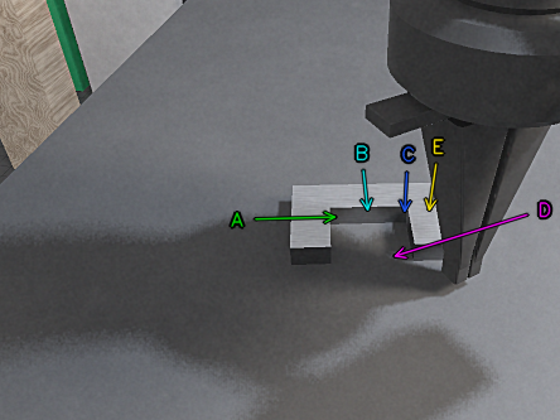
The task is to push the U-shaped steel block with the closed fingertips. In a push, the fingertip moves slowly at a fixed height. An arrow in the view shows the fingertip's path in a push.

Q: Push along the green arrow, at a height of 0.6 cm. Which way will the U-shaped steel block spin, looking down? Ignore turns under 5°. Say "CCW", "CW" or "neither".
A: neither
